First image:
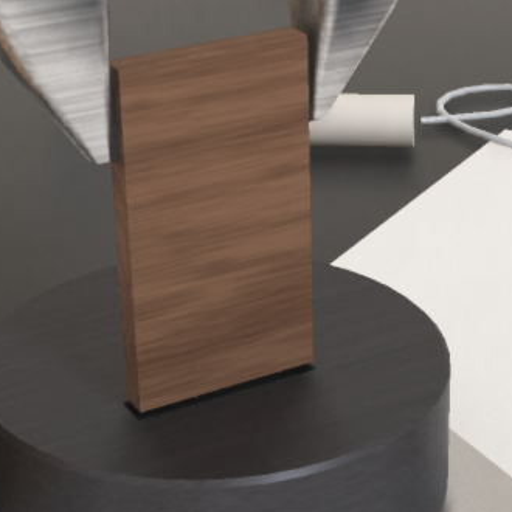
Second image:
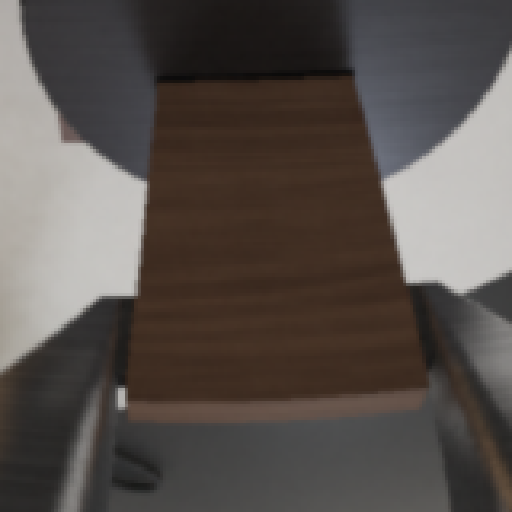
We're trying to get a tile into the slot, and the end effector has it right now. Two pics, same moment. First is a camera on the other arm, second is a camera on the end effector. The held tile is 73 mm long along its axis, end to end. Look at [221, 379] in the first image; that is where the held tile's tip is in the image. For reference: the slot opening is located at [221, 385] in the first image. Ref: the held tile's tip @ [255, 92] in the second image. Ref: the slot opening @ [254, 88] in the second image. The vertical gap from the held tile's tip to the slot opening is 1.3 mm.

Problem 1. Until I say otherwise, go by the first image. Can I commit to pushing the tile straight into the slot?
Yes. It's lined up and straight, so slide it straight in.
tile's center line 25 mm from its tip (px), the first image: [217, 273]
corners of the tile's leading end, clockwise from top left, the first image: [126, 398], [297, 348], [313, 362], [140, 413]
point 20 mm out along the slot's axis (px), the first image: [218, 300]
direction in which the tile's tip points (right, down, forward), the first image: [0.03, 0.93, 0.37]
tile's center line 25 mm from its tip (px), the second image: [262, 175]
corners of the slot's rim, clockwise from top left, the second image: [156, 77], [352, 70], [349, 97], [158, 104]
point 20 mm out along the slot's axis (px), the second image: [261, 151]
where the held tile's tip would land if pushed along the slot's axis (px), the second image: [255, 89]
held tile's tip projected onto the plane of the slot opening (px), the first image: [221, 385]

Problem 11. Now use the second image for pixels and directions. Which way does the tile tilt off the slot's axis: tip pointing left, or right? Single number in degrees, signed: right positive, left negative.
1

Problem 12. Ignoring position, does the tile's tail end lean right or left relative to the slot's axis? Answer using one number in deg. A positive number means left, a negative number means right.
1
